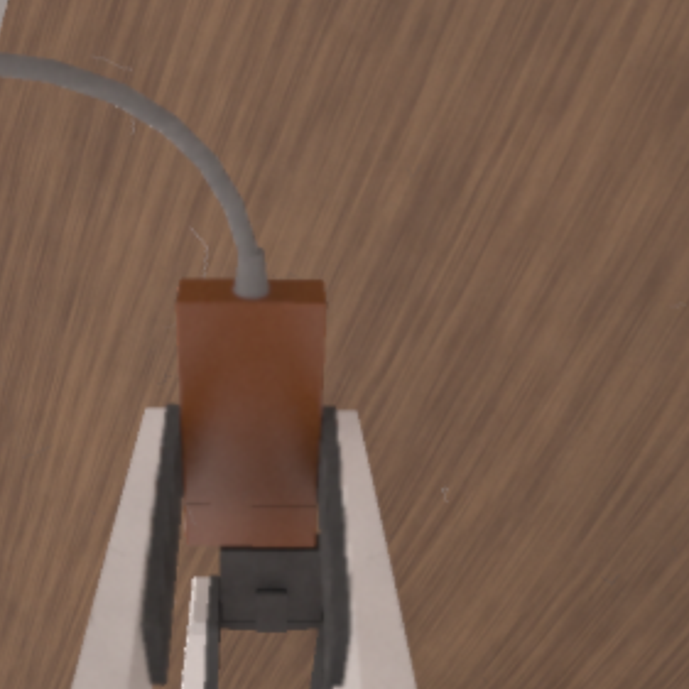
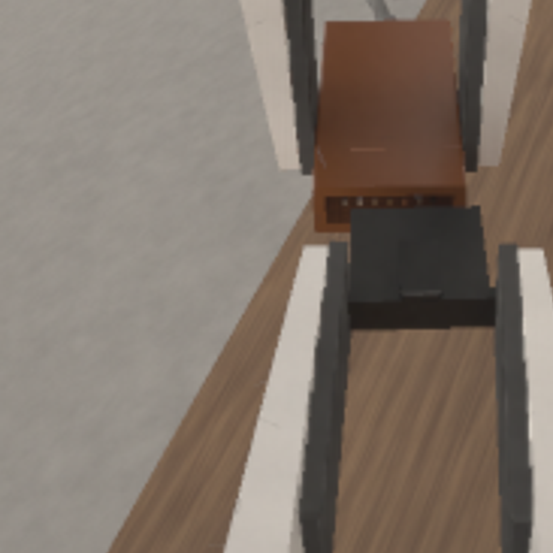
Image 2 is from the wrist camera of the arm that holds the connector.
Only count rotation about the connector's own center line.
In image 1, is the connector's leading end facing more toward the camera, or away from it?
Toward

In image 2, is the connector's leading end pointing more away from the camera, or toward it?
Away
